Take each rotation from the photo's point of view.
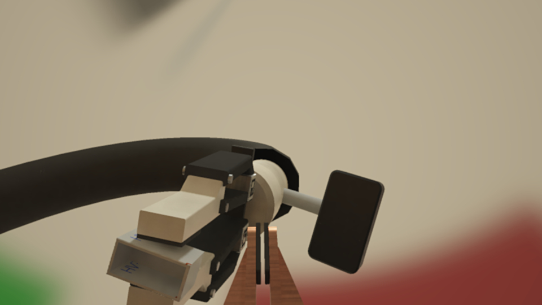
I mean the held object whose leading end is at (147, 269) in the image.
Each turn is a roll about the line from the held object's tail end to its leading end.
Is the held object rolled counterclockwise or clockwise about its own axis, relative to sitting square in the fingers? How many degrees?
Clockwise, 9 degrees
